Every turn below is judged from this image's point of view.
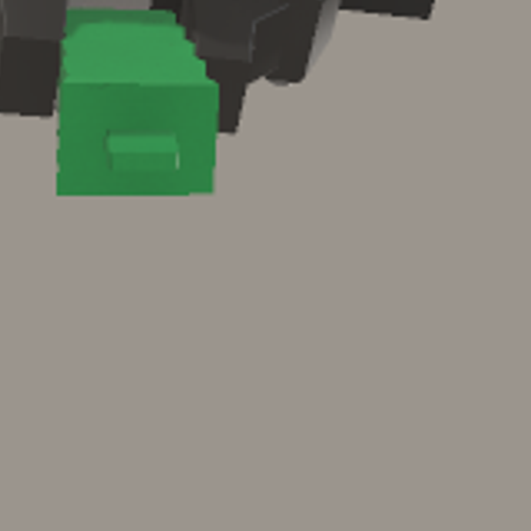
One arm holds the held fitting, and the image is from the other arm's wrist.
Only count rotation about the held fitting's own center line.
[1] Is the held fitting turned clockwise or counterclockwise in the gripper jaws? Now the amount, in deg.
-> 5° counterclockwise

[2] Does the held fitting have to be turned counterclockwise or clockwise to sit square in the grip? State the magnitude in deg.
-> 5° clockwise
